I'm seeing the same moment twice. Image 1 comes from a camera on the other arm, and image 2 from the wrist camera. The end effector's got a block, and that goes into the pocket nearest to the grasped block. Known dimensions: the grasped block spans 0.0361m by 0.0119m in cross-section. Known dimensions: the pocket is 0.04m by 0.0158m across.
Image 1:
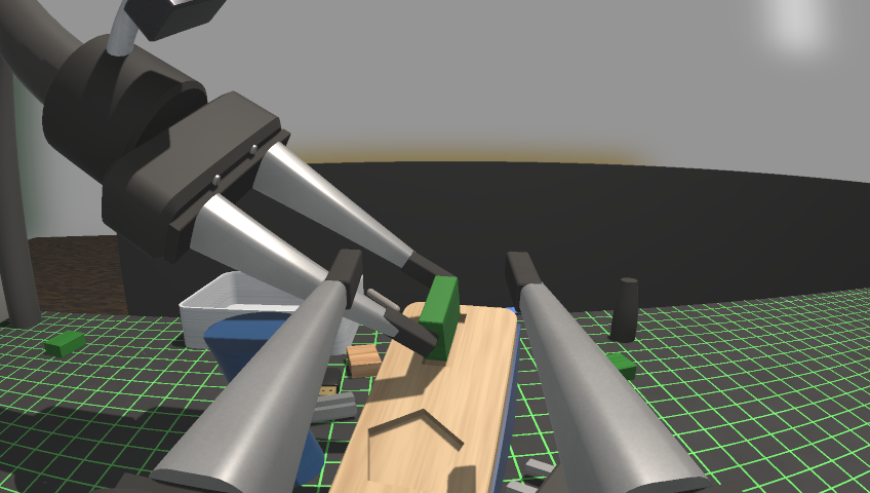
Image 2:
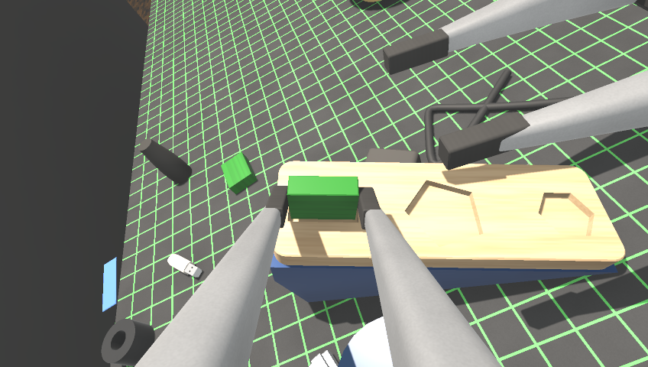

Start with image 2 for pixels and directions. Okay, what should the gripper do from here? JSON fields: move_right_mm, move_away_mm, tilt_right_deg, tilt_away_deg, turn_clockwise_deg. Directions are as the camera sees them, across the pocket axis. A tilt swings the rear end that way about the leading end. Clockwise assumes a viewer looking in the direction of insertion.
{"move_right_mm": 0.0, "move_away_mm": 1.2, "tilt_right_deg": 0, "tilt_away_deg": 0, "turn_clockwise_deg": 0}
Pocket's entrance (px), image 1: (445, 338)
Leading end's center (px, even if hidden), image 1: (442, 336)
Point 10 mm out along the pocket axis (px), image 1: (443, 324)
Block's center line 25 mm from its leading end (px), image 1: (438, 299)
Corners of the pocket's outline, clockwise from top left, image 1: (438, 311), (466, 314), (452, 367), (421, 364)
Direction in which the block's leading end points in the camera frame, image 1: [0.09, 0.83, 0.55]
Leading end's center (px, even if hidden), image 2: (323, 210)
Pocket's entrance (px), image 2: (323, 209)
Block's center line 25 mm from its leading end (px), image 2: (323, 186)
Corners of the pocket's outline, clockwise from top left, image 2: (289, 197), (357, 198), (358, 222), (287, 221)
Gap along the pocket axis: 1.2 mm
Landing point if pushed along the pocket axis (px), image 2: (323, 211)
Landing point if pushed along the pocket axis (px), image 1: (443, 337)
